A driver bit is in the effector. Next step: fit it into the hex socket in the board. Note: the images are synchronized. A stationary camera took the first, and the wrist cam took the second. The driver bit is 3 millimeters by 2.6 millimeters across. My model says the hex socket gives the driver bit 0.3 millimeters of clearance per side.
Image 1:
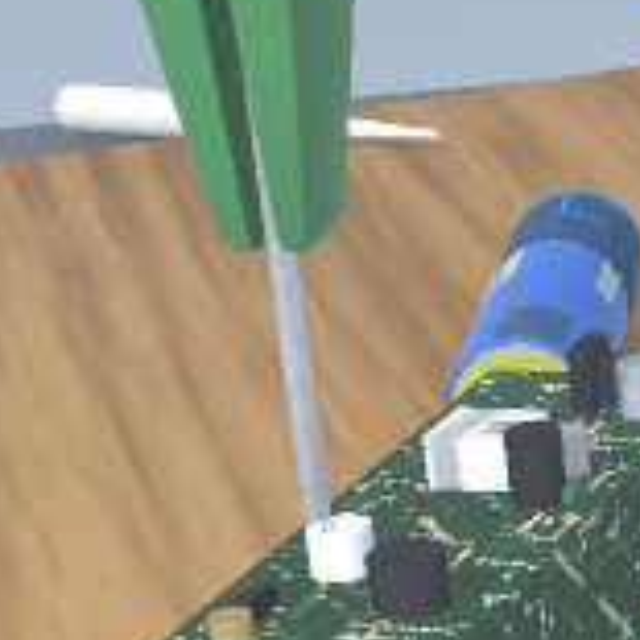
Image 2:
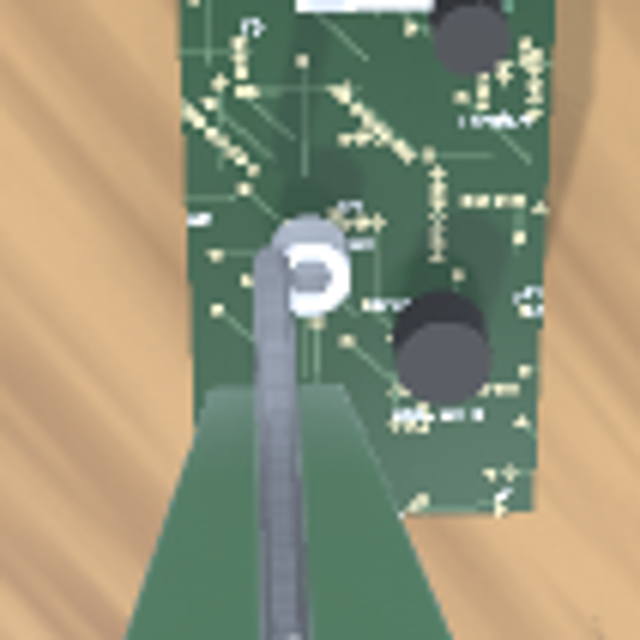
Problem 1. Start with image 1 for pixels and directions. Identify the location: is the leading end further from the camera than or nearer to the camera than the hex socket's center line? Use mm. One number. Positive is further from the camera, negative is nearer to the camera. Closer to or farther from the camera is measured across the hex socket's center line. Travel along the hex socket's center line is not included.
3.0

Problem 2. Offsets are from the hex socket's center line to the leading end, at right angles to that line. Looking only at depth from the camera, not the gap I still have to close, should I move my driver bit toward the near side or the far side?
Toward the near side.

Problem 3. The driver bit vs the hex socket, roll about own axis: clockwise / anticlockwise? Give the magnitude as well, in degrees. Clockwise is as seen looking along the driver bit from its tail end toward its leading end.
Hard to tell from this view: probably between 29.0° clockwise and 12.0° anticlockwise. I'd look again from closer, or from another side.

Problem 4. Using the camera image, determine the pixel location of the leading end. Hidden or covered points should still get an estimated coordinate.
(317,517)

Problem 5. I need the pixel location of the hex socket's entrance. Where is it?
(338,526)

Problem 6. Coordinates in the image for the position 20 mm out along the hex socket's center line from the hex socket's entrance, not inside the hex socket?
(311,330)

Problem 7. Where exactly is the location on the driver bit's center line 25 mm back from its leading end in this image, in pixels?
(283,272)

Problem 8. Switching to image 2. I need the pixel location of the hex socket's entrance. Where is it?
(310,278)

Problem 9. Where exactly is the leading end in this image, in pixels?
(272,260)

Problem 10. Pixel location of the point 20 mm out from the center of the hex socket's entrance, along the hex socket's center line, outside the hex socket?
(318,405)

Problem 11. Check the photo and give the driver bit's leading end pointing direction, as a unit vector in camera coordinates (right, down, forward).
[-0.01, -0.55, 0.84]

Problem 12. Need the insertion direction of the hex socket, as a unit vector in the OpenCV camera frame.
[-0.01, -0.55, 0.84]

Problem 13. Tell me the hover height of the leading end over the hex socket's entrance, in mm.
0.2 mm

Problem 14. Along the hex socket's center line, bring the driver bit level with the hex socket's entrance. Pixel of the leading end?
(272,259)

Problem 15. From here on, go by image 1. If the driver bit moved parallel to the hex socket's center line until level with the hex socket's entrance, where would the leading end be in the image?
(317,518)

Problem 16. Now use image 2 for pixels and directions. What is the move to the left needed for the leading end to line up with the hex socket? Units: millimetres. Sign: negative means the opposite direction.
-3.0

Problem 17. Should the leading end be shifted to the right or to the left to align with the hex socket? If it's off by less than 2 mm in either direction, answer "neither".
right
